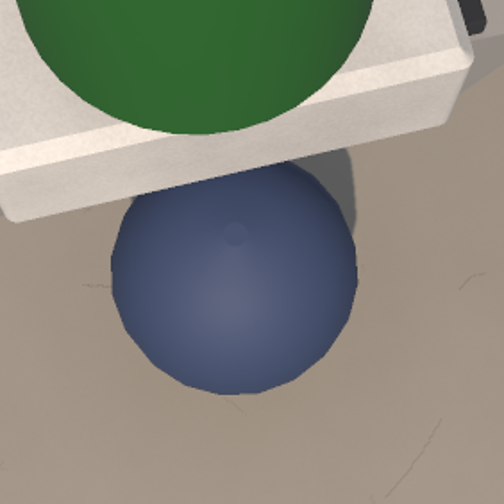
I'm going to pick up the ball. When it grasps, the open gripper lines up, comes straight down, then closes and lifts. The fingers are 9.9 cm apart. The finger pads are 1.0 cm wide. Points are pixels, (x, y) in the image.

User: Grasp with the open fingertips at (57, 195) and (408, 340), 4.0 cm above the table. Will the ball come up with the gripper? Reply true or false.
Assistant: true
